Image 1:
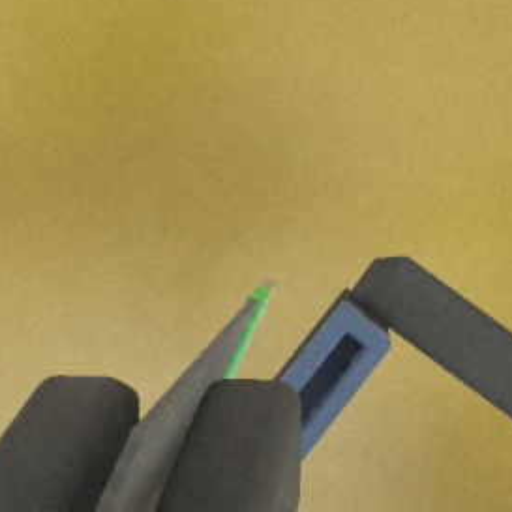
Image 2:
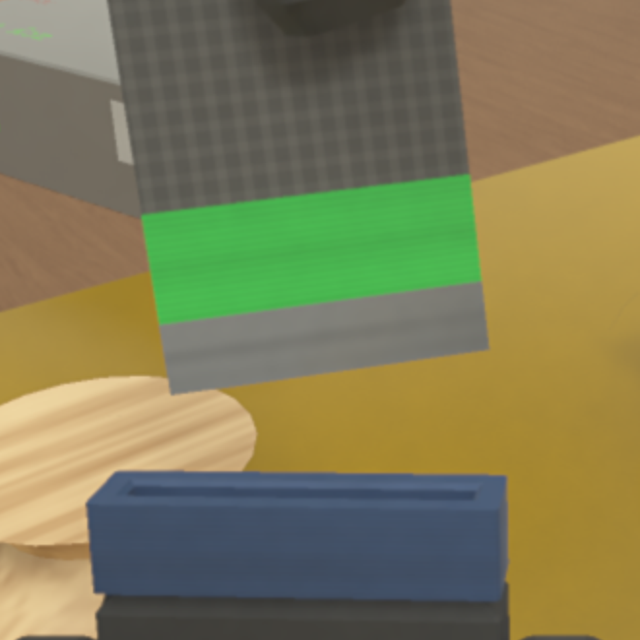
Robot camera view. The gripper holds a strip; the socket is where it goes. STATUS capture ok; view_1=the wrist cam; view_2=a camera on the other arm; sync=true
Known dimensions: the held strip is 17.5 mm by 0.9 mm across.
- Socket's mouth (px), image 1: [278, 439]
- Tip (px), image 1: [220, 392]
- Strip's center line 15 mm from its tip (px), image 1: [184, 442]
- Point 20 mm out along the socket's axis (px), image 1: [259, 493]
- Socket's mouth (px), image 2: [300, 489]
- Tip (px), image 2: [332, 370]
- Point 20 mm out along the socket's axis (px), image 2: [281, 110]
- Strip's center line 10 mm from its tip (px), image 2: [308, 193]
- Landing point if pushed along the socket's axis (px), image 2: [336, 452]
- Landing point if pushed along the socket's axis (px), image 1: [226, 383]

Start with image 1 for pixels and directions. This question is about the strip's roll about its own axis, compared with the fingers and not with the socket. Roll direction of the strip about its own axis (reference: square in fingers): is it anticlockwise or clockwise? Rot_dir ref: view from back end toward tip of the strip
Clockwise

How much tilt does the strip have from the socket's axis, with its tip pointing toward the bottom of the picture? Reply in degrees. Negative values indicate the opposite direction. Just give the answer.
-4

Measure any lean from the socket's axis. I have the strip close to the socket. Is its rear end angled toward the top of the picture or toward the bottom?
Bottom

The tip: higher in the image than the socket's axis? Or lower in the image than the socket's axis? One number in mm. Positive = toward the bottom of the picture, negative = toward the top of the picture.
-4

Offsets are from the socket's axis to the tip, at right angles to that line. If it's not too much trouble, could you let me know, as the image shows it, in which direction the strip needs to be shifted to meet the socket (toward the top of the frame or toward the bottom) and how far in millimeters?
Toward the bottom of the frame, 4 mm

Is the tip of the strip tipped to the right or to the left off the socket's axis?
Right

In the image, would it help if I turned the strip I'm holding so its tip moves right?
No

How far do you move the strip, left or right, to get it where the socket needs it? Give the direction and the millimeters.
4 mm right

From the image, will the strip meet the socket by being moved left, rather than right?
No

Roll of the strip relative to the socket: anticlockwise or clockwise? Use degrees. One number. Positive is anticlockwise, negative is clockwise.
14

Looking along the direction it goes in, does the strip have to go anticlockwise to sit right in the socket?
No

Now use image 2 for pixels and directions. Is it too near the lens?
No

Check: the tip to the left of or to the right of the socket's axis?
Right
